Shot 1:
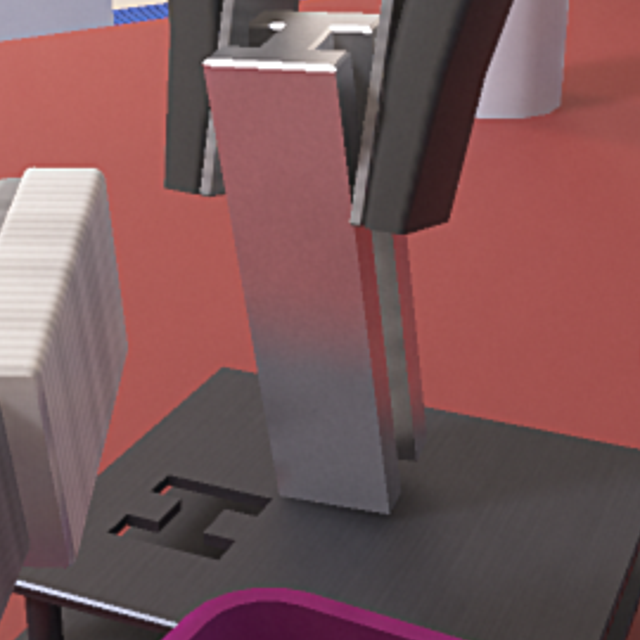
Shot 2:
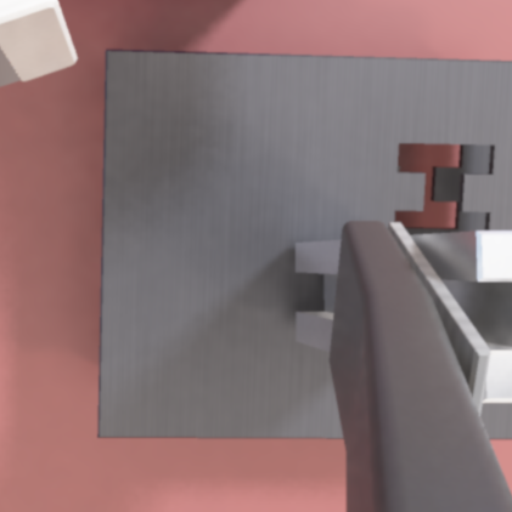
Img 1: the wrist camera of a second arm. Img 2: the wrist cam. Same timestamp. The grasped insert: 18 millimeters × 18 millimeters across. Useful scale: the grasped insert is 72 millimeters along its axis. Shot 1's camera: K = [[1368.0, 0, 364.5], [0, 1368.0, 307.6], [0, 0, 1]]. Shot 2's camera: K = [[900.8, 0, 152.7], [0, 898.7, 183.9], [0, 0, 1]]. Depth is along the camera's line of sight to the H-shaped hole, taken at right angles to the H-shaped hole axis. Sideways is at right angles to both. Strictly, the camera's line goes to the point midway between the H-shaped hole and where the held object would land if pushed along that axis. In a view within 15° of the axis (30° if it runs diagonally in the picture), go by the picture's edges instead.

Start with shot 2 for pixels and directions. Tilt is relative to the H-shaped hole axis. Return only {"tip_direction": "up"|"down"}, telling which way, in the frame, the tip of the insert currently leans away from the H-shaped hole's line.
{"tip_direction": "down"}
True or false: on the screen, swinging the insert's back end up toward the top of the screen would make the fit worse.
True
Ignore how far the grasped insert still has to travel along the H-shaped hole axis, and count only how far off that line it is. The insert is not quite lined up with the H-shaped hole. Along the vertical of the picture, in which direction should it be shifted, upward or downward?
Upward
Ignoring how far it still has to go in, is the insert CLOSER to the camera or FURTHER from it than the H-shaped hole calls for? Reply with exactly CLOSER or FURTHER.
CLOSER
